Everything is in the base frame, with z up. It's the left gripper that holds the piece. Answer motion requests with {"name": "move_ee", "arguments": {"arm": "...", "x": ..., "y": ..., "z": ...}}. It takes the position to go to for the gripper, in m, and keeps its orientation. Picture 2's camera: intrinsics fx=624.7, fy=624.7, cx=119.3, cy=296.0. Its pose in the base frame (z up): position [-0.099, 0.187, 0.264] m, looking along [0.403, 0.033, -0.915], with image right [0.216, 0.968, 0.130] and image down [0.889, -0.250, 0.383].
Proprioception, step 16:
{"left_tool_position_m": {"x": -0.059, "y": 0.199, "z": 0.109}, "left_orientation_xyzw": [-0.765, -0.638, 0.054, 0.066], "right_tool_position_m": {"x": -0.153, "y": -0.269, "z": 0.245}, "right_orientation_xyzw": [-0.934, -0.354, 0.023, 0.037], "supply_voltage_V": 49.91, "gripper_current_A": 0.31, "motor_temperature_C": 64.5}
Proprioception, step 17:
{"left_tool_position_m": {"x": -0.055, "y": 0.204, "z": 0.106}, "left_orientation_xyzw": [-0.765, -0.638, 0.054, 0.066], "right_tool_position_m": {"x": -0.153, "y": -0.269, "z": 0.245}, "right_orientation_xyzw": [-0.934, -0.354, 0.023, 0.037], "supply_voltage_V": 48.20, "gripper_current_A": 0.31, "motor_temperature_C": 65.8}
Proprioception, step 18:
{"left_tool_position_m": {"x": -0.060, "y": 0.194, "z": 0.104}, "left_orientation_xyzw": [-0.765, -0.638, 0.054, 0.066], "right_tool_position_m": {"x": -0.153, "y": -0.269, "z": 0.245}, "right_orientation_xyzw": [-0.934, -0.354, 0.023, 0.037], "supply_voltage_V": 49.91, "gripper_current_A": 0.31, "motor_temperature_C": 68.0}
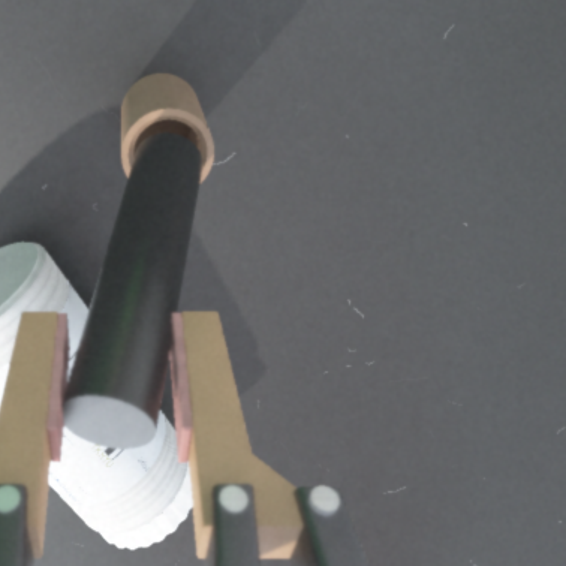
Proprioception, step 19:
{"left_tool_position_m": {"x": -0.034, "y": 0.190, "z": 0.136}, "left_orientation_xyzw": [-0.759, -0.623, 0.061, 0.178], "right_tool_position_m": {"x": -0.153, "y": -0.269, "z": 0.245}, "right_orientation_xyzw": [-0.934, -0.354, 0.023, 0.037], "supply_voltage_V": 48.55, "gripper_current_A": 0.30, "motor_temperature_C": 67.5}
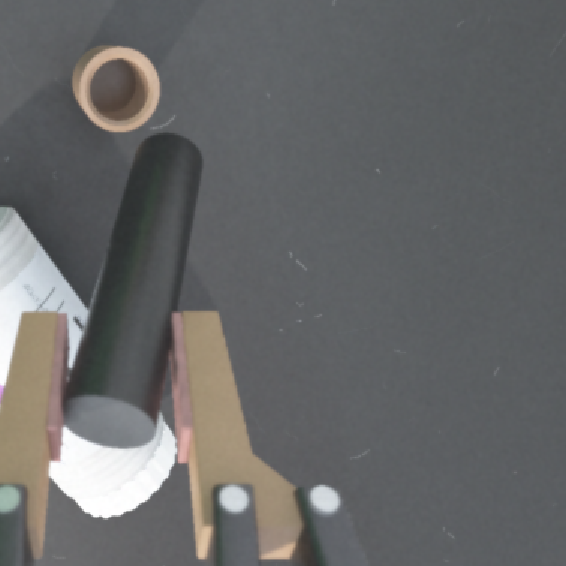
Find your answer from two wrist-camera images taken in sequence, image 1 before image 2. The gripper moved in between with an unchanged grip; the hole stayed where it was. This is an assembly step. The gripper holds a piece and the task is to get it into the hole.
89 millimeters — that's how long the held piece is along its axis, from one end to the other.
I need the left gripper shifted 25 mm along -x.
{"name": "move_ee", "arguments": {"arm": "left", "x": -0.059, "y": 0.190, "z": 0.136}}
